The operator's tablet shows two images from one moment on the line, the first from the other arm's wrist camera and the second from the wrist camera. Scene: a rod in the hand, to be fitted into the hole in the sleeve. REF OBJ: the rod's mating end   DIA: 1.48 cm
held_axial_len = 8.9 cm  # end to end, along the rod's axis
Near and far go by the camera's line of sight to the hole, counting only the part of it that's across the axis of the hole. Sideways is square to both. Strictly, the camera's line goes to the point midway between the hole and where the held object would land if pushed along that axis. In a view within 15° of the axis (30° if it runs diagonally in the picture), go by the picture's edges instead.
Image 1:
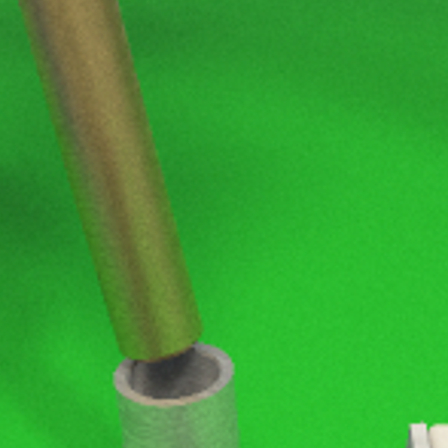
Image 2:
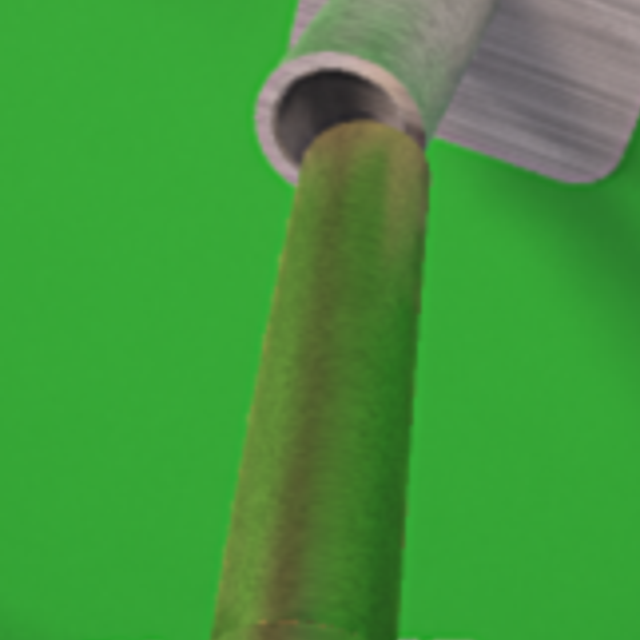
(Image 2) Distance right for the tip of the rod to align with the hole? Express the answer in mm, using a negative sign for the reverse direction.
-5.0
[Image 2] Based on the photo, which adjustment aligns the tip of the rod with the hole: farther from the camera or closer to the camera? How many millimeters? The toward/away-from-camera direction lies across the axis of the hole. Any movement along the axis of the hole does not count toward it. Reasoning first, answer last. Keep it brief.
Image 2: tip at (366,171), hole at (338,130)
Image 1: tip at (163,345), hole at (173,372)
Let g be the gap along the axis, d the offset away from image 2's camera, and s the offset to the right in image 2
s ≈ 5.0 mm
In image 2 it looks 2.5 mm out along the axis: 0.56 g + 0.83 d - 0.02 s = 2.5
In image 1 it looks 4.8 mm out along the axis: 0.85 g + 0.26 d + 0.46 s = 4.8
Solving: g = 2.5 mm, d = 1.4 mm
So: 1.4 mm closer
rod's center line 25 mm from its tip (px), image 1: (124,207)
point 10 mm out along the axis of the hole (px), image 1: (167,320)
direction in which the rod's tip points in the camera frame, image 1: [0.21, 0.86, 0.46]
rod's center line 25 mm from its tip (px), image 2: (346,305)
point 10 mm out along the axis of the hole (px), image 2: (312,174)
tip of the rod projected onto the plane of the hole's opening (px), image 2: (372,160)
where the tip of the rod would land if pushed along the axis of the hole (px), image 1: (164,357)
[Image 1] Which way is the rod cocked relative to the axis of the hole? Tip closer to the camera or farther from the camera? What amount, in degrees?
7 degrees closer
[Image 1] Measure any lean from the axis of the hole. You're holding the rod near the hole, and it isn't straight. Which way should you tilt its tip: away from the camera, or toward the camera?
away
